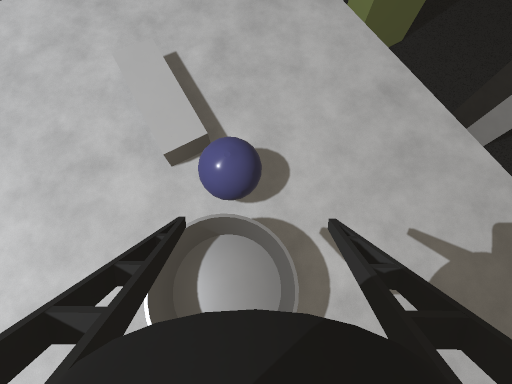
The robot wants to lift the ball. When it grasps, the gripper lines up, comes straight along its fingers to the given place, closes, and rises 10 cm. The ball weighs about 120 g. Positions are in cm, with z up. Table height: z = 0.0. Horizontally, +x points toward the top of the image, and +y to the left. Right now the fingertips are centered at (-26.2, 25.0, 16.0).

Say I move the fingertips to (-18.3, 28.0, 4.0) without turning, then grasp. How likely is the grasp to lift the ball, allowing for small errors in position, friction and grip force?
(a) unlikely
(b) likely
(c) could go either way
b

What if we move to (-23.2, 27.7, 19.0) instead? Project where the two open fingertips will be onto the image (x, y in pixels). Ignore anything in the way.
(129, 157) and (289, 159)

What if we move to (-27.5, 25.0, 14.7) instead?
(188, 246) and (325, 248)

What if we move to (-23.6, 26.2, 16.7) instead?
(167, 179) and (308, 180)

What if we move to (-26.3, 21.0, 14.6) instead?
(250, 227) and (383, 229)
